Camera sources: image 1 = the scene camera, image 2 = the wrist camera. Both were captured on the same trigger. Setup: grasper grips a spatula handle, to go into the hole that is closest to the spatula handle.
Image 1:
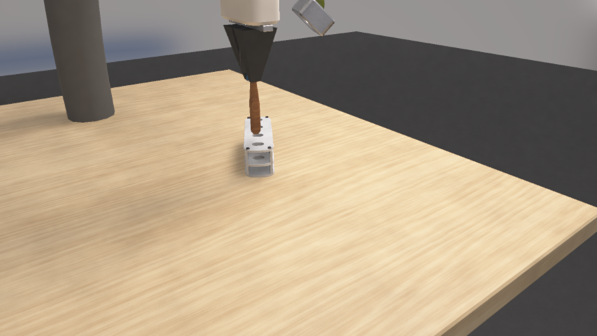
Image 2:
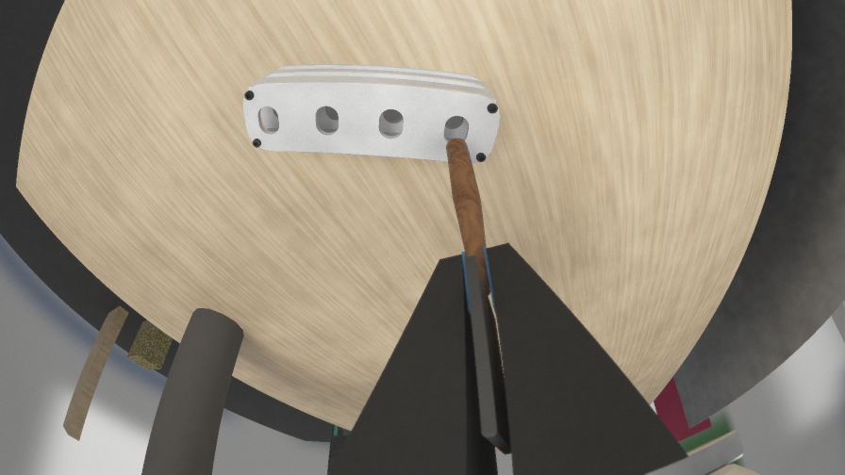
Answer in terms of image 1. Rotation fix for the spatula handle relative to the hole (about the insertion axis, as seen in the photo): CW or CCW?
CW
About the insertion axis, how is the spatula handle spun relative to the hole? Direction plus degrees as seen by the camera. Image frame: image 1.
CCW 25°
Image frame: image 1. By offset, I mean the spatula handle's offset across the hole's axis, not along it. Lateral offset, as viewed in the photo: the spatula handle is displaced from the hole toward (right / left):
Left
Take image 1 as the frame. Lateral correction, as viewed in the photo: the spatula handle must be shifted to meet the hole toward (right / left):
Right
